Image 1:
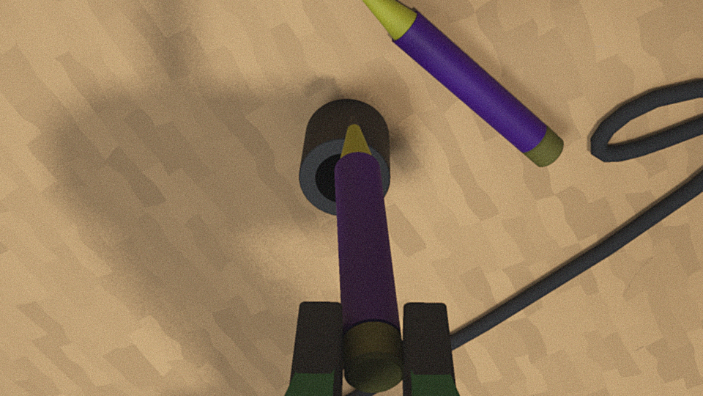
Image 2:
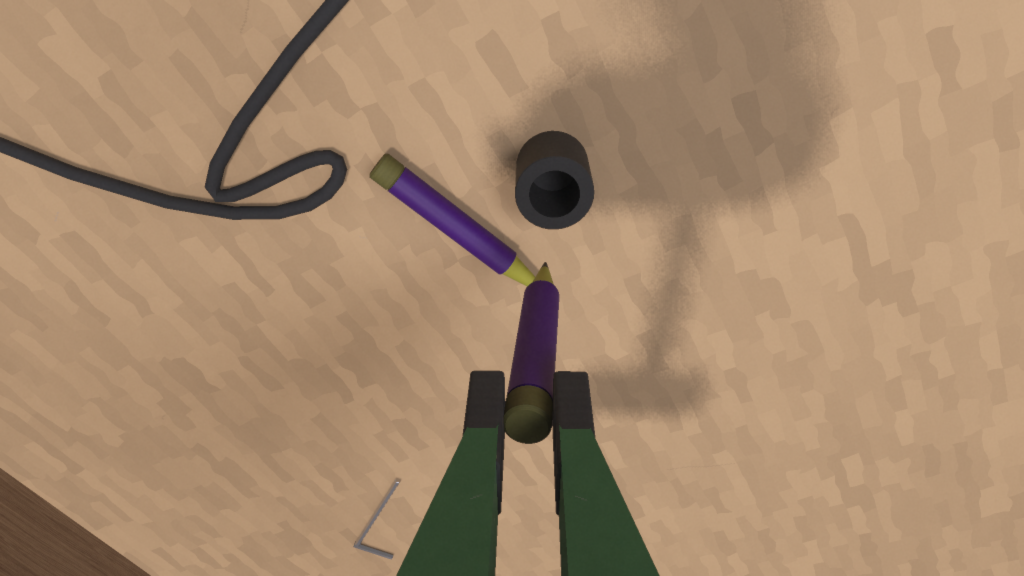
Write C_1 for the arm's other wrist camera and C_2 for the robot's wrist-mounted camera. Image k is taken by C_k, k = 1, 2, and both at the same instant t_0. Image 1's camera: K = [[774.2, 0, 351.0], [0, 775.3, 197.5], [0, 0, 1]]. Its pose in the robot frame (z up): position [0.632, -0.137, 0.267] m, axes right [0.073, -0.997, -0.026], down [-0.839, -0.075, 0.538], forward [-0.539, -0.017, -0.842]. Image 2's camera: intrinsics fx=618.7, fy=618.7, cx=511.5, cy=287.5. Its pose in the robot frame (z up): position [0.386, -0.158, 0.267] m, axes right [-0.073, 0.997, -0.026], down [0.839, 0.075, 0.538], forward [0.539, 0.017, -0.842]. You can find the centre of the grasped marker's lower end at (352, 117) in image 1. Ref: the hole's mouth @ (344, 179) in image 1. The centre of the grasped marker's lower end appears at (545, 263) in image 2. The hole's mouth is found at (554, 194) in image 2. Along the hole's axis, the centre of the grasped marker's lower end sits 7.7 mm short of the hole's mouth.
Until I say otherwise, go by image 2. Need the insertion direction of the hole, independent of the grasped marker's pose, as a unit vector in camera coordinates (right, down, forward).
[0.03, -0.54, 0.84]
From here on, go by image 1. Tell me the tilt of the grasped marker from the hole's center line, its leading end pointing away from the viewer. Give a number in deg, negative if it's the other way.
-5
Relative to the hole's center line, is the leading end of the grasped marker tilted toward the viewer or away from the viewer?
toward
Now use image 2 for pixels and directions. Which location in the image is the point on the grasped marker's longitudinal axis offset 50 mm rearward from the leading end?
(538, 322)
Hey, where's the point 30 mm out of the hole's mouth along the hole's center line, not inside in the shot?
(557, 227)
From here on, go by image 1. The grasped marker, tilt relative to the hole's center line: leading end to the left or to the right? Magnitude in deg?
left, 4°
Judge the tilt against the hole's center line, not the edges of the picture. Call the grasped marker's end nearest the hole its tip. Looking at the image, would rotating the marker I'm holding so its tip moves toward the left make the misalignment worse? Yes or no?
Yes
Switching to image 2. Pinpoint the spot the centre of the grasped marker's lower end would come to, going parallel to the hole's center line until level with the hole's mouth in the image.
(545, 254)
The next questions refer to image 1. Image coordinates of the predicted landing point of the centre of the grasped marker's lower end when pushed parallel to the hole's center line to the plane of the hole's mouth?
(353, 107)
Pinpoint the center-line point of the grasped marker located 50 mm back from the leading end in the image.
(361, 213)
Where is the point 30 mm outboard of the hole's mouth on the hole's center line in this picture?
(341, 227)
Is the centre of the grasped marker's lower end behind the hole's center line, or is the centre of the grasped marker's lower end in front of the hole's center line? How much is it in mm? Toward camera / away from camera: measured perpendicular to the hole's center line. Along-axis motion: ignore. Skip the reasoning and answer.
in front, 28 mm
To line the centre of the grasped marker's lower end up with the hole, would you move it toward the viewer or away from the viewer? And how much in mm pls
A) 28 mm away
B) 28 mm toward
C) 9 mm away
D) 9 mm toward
A
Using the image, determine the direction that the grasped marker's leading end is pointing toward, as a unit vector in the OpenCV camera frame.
[-0.04, -0.61, 0.79]
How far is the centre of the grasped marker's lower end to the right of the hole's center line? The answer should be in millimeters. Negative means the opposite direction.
+2
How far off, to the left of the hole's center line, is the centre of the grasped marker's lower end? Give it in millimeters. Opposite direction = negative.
-2
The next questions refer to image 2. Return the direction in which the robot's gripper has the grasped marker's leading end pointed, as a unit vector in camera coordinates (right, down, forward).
[0.10, -0.46, 0.89]
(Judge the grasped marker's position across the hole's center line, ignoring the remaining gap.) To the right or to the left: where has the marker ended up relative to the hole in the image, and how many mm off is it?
To the left, 5 mm
